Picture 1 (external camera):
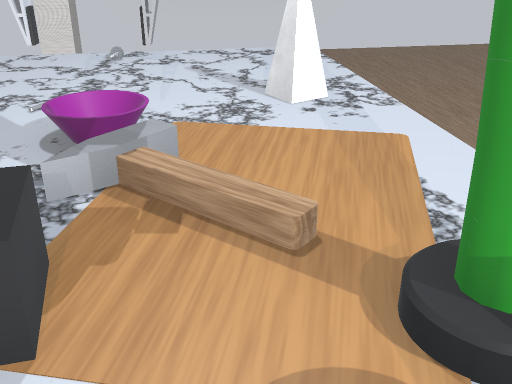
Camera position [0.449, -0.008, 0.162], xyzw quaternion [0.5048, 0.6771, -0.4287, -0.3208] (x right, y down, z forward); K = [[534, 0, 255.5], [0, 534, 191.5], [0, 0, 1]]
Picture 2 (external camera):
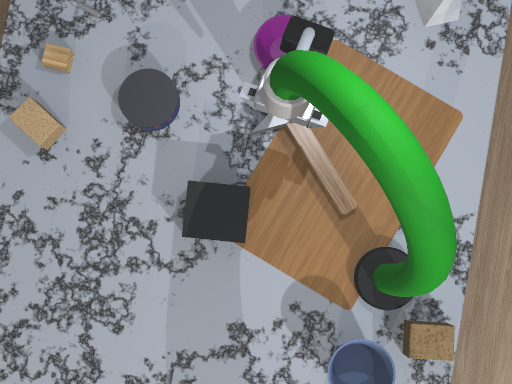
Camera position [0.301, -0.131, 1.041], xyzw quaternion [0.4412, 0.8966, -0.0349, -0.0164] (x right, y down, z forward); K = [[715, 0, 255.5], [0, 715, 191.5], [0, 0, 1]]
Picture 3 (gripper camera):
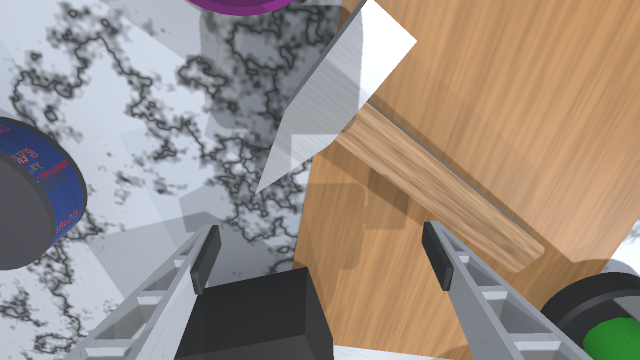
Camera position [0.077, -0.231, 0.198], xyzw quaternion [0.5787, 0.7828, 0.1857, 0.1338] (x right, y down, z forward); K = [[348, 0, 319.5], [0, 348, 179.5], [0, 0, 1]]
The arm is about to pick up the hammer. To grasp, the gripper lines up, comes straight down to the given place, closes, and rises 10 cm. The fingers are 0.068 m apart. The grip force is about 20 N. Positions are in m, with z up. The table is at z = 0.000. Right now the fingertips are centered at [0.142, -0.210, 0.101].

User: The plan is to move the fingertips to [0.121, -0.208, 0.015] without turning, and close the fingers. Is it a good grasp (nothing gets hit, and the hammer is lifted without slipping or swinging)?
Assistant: Yes

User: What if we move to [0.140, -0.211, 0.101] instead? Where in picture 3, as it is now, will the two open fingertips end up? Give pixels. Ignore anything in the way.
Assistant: [218, 227] and [422, 224]

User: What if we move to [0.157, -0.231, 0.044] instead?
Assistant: [201, 179] and [339, 177]

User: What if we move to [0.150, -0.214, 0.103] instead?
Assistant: [203, 251] and [404, 248]

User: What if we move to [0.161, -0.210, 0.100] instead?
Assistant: [211, 274] and [400, 271]

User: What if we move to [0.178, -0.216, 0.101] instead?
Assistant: [188, 306] and [367, 303]

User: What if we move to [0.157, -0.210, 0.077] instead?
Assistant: [228, 228] and [391, 226]

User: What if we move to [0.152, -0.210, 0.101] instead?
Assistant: [215, 256] and [410, 253]
